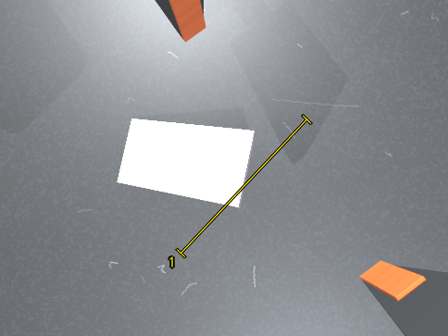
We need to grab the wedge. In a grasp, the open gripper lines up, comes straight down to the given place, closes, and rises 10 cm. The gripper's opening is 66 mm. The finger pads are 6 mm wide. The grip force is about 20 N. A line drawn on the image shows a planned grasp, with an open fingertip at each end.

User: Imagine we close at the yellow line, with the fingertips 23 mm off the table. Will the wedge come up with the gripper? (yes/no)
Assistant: no
